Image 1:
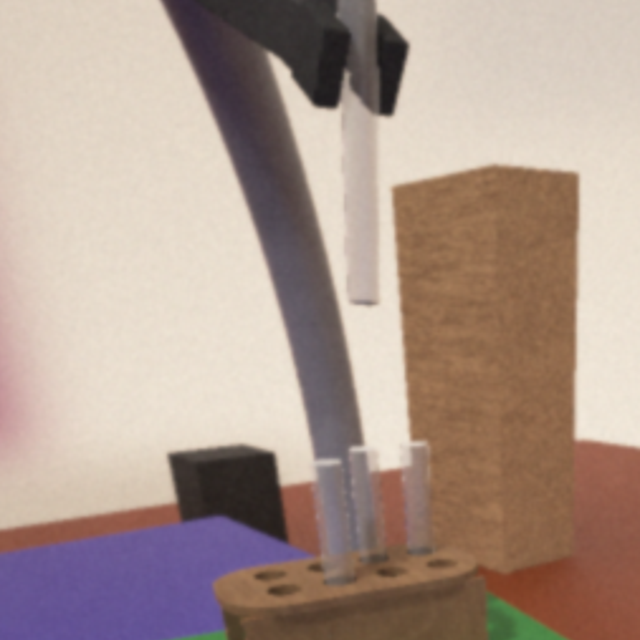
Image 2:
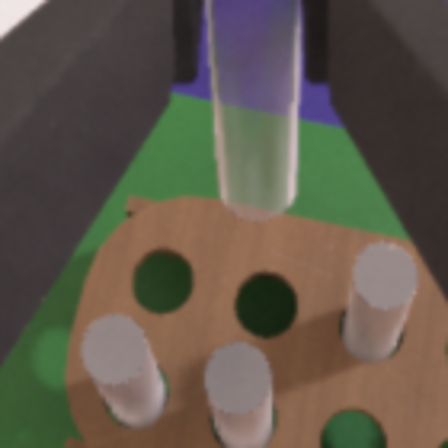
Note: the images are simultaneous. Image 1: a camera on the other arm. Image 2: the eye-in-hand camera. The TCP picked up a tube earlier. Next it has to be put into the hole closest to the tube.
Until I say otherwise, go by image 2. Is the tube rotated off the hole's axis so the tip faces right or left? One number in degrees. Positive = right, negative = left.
0
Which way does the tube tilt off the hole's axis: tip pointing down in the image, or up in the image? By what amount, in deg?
down, 9 deg
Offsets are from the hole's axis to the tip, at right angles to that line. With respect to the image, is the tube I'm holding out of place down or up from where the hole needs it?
down
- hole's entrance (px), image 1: [392, 571]
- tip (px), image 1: [363, 303]
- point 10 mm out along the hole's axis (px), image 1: [389, 544]
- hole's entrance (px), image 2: [266, 304]
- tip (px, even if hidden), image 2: [257, 187]
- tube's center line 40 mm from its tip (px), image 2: [253, 28]
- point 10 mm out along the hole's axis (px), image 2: [265, 291]
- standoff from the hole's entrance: 86 mm
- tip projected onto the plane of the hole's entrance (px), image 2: [263, 324]
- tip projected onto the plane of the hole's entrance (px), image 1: [388, 569]
